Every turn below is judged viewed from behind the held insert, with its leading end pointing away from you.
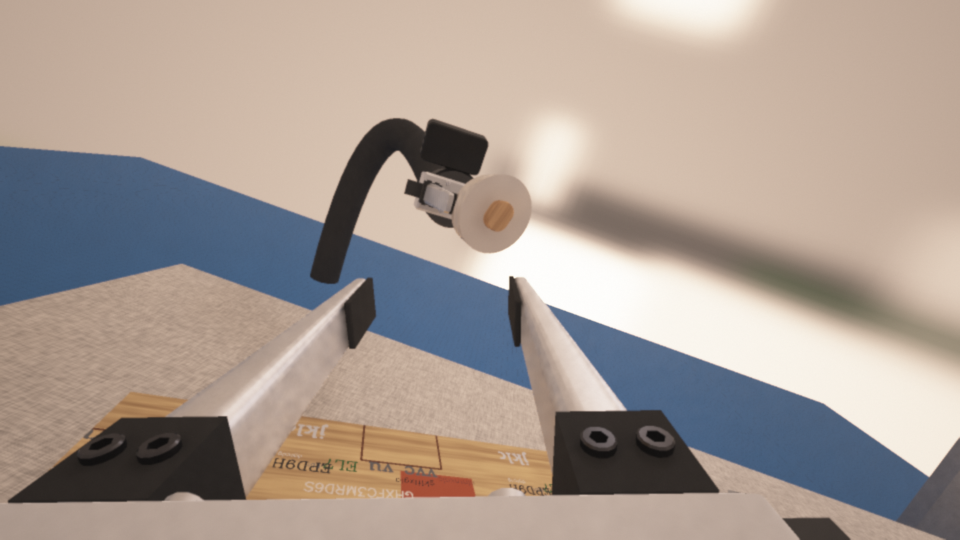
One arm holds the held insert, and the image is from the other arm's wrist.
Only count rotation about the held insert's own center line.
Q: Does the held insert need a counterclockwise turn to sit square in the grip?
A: No
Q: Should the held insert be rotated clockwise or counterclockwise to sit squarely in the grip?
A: Clockwise
